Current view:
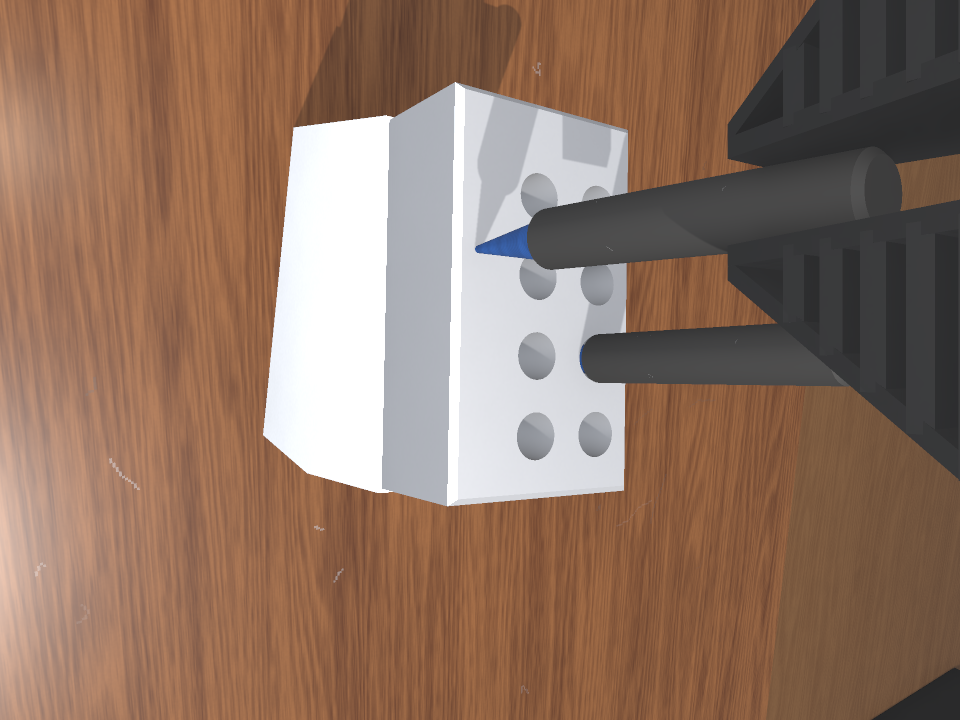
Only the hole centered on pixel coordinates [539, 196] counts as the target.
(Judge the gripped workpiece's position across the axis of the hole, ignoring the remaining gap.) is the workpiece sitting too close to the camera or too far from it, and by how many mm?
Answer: too close to the camera, 18.4 mm
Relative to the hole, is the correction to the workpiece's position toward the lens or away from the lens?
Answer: Away from the lens
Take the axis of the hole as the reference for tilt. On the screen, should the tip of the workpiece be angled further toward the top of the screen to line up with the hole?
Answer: No
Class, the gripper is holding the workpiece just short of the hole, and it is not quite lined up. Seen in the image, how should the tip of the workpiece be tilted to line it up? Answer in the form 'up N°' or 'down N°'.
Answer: down 3.1°
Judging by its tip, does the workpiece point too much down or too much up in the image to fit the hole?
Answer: up
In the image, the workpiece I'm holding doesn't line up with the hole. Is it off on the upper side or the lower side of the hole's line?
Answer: lower
